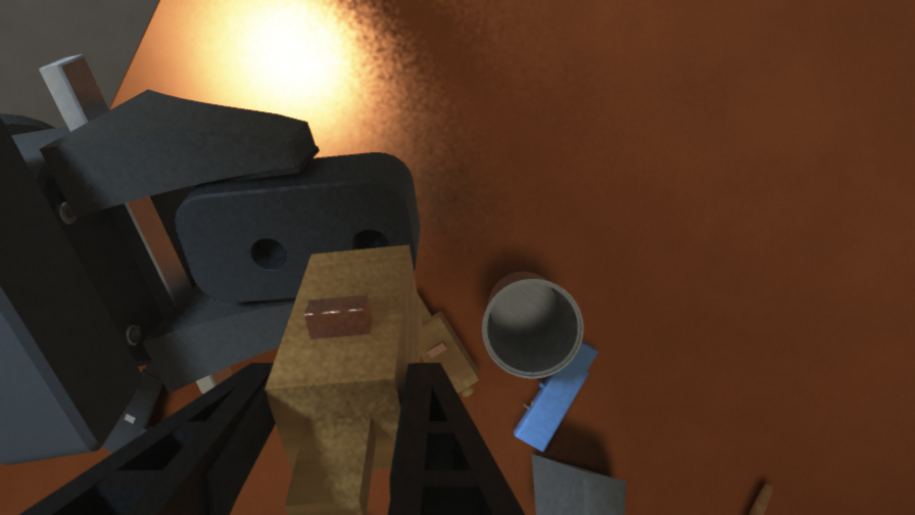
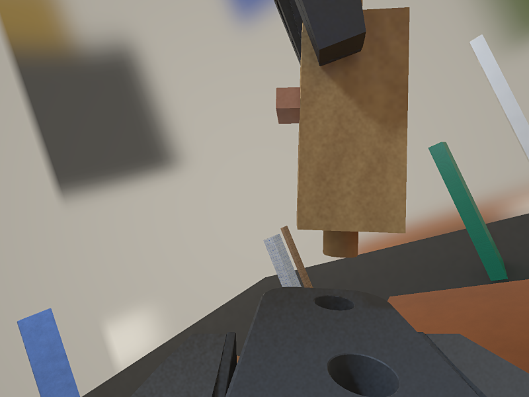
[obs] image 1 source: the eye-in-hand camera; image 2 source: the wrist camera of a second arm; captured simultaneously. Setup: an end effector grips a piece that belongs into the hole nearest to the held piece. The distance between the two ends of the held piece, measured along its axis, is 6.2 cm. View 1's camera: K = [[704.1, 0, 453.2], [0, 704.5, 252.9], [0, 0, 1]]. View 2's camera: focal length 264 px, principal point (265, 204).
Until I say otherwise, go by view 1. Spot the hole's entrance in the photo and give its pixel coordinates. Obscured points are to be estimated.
(370, 246)

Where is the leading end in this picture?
(371, 273)

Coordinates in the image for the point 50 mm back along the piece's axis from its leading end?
(337, 448)

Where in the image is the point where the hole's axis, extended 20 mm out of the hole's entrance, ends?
(358, 295)

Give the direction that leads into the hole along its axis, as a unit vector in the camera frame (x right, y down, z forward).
[0.02, -0.50, 0.86]

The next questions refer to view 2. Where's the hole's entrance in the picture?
(333, 302)

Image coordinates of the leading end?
(340, 254)

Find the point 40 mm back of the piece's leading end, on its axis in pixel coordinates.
(344, 71)

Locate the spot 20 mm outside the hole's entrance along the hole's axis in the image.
(336, 208)

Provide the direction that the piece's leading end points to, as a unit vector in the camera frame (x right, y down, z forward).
[-0.03, 1.00, -0.02]

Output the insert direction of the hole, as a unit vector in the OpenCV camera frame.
[-0.02, 1.00, 0.01]

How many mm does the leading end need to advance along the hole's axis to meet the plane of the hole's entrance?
10.0 mm

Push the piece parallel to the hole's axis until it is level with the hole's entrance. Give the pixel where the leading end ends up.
(338, 300)

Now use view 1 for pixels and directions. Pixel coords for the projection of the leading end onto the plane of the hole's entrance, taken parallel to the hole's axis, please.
(376, 250)

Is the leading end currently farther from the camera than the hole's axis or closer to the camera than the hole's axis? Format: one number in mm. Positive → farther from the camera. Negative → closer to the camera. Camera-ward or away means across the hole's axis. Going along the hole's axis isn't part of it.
0.7

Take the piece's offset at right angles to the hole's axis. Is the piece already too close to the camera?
No

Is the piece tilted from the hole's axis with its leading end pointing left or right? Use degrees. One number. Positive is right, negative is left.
-1
